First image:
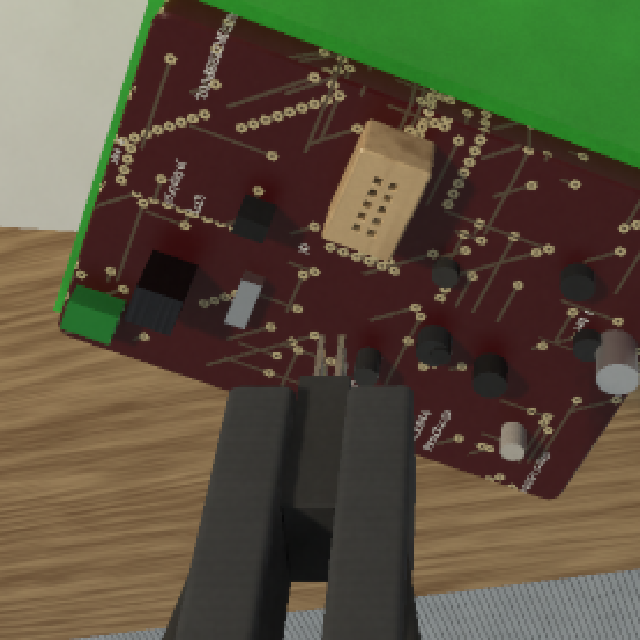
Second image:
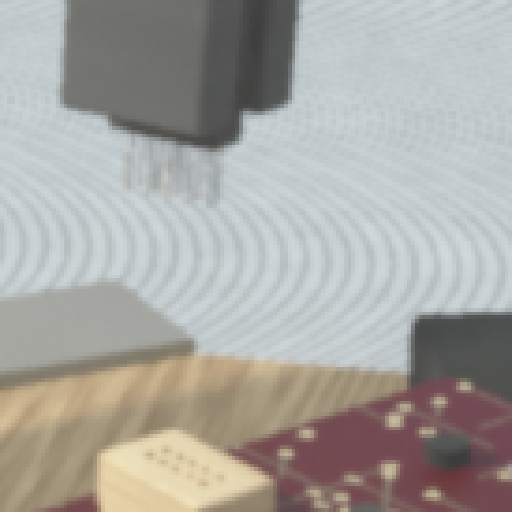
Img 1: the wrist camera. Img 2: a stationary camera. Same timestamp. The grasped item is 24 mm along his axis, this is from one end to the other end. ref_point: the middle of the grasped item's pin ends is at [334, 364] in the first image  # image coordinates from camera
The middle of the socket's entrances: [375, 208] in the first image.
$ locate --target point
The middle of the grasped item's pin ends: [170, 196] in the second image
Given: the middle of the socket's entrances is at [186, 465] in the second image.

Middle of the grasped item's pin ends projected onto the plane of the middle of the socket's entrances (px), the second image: [170, 462]
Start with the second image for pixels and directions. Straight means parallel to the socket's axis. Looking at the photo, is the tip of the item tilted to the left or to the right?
To the left.
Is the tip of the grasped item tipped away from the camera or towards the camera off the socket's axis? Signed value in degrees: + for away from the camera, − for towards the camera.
-3
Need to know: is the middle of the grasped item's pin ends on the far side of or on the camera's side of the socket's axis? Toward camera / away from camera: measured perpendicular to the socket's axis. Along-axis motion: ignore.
Far side
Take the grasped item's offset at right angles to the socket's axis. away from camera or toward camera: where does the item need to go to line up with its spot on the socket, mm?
toward camera, 0.8 mm
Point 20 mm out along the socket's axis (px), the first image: [354, 300]
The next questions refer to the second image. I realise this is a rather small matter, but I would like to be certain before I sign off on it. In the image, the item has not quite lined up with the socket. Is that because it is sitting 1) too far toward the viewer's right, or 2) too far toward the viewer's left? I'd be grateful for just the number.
2
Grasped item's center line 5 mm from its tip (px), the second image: [173, 154]
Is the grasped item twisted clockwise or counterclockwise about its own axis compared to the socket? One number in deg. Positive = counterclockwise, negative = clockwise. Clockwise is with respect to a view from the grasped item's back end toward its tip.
22
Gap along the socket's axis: 33.5 mm
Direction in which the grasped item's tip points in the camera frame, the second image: [-0.10, 0.91, 0.41]
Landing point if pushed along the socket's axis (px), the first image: [373, 197]
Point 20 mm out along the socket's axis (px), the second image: [186, 309]
